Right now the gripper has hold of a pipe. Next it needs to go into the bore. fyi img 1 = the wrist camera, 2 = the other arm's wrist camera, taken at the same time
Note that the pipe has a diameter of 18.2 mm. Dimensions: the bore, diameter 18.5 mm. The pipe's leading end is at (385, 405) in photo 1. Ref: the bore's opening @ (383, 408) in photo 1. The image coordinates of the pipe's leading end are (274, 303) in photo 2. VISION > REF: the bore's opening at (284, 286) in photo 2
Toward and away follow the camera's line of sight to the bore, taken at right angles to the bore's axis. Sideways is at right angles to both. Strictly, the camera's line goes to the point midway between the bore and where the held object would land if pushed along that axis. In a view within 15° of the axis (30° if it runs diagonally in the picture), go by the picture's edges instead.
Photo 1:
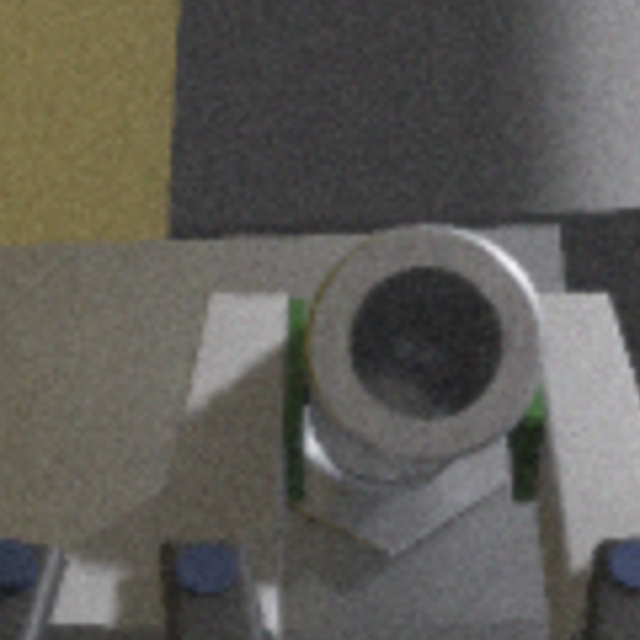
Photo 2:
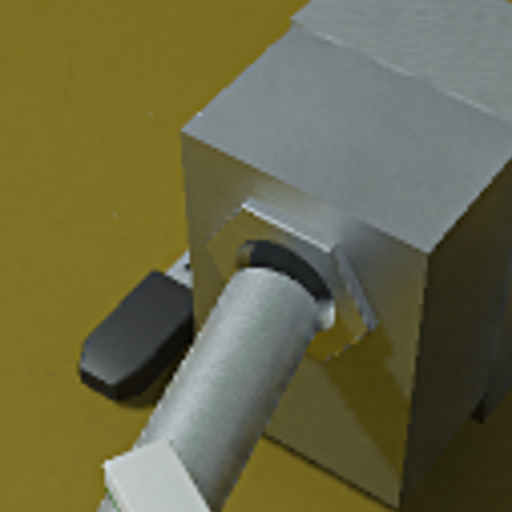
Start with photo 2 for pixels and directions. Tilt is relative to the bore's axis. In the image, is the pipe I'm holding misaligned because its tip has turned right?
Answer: No
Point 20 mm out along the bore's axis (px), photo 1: (388, 361)
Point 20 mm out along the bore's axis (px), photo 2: (220, 357)
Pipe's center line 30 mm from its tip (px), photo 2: (205, 428)
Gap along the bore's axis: 4.4 mm
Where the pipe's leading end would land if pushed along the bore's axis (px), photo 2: (288, 288)
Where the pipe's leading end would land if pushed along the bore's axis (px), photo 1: (384, 414)
